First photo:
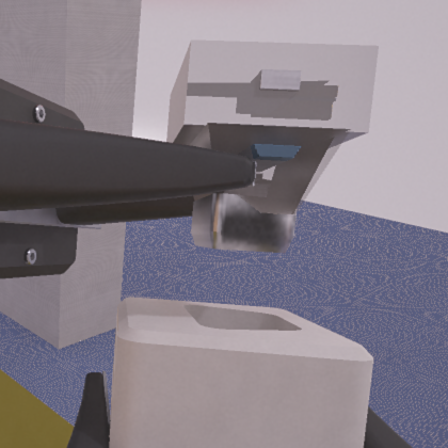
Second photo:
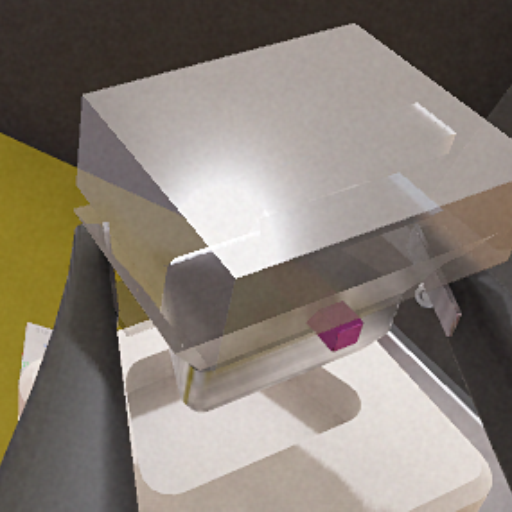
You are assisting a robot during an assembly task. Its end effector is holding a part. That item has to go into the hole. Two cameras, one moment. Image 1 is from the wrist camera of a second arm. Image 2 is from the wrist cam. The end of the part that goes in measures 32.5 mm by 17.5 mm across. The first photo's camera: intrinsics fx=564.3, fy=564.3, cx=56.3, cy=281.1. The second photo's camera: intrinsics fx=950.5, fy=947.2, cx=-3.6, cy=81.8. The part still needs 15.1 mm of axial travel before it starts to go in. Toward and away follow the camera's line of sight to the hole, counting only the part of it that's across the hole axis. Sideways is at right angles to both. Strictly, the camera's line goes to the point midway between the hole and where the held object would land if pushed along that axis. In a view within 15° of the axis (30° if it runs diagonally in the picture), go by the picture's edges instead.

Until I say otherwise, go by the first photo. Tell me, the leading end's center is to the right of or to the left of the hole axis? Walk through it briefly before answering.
Leading end at [238, 249], hole at [238, 317]
Gap along the axis ≈ 15.1 mm
Pushed straight in, it lands at [232, 317]
Its miss has a component of 6.8 px left
Scale that way ≈ 4.75 px/mm
Offset = 6.8 / 4.75 = 1.4 mm
Final answer: left
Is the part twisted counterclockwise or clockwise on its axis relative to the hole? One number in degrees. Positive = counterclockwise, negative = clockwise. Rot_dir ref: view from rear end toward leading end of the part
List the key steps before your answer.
Across its leading end, its midline runs from [202, 246] to [274, 251]
Matched to the hole, that would run from [202, 246] to [274, 251]
So it's rolled about 0°
Final answer: 0
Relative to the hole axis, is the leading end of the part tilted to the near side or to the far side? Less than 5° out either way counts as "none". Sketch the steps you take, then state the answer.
If it were straight, the part would be seen about 89° from end-on
It's seen about 89° from end-on
Its rear end leans 89 - 89 = 0°
Final answer: none
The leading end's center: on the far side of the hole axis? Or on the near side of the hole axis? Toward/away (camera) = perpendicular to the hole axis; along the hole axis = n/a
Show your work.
The first photo: leading end at [238, 249], hole at [238, 317]
The second photo: leading end at [253, 336], hole at [226, 395]
Let g be the gap along the axis, d the offset away from the first photo's camera, and s the offset to the right in the first photo
s ≈ -1.4 mm
In the first photo it looks 14.9 mm out along the axis: 0.99 g + 0.13 d = 14.9
In the second photo it looks 1.7 mm across the axis (right is positive): -0.84 d - 0.54 s = 1.7
Solving: g = 15.2 mm, d = -1.1 mm
Final answer: near side
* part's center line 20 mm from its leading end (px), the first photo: [247, 156]
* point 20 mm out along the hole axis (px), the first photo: [247, 227]
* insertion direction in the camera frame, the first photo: [-0.06, 0.99, 0.09]
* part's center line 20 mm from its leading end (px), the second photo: [278, 234]
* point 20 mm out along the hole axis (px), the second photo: [247, 306]
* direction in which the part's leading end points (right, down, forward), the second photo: [0.00, 0.81, 0.59]
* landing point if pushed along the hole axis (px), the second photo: [236, 402]
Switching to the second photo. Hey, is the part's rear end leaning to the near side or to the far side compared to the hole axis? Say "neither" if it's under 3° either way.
neither
